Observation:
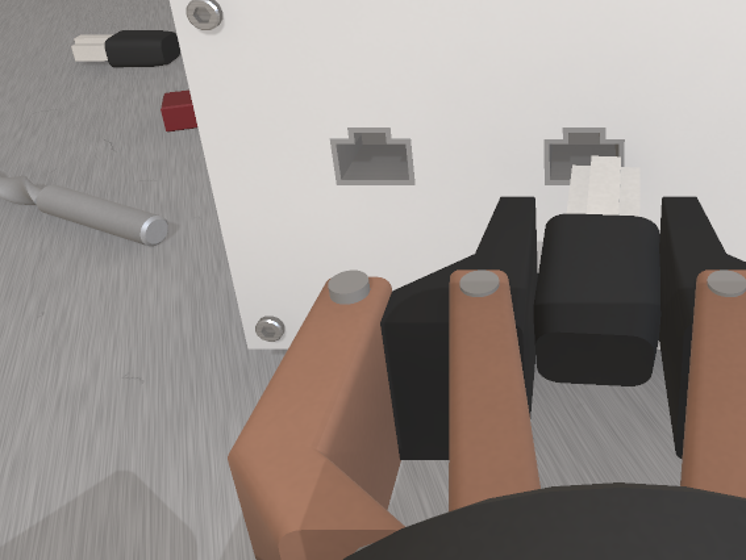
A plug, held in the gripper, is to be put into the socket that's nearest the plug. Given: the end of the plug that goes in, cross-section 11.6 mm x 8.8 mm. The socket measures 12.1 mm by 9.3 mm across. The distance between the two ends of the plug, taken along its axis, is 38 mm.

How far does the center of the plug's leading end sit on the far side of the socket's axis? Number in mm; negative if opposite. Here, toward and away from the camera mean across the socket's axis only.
2.4

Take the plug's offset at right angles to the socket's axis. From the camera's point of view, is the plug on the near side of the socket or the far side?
The far side.

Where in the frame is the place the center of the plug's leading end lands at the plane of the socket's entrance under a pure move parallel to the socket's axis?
[605, 173]

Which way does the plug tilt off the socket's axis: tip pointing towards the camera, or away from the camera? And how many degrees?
Towards, 13°

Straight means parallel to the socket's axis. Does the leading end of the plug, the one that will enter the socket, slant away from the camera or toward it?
toward

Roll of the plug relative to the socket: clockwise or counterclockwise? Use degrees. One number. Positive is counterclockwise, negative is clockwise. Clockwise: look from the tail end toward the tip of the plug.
0

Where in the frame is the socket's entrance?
[584, 162]

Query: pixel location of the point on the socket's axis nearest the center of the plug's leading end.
[584, 168]

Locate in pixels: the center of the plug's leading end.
[606, 180]

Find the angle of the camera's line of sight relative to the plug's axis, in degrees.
41°

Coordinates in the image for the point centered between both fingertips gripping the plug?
[598, 258]
